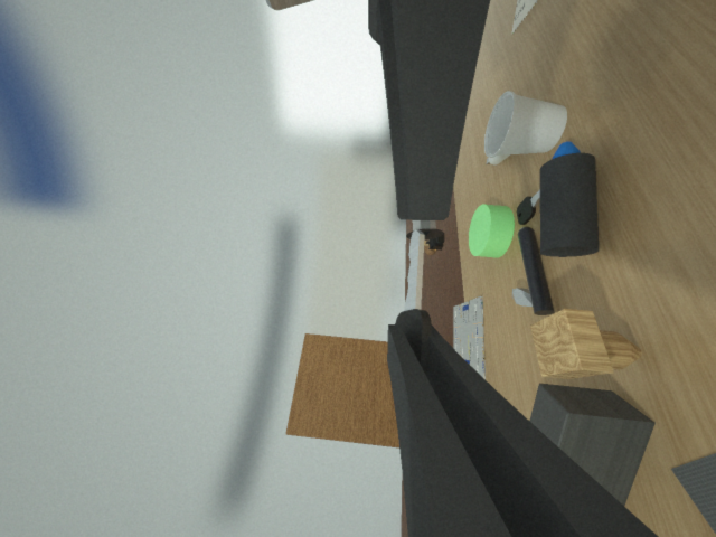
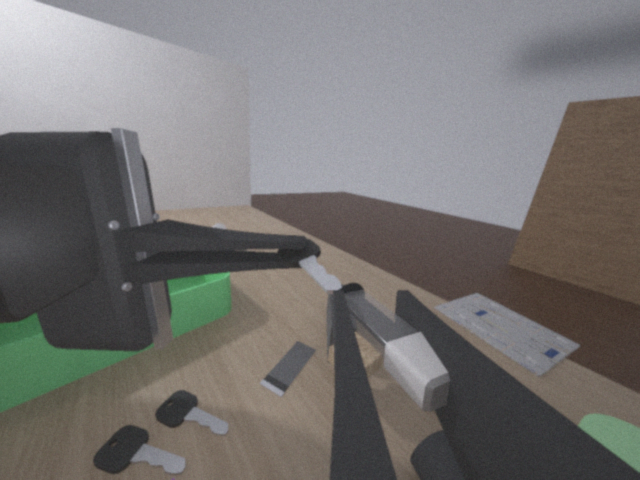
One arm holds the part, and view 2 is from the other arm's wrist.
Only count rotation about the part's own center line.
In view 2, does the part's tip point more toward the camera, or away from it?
toward
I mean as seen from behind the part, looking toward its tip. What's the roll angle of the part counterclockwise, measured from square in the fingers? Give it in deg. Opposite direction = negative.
-15
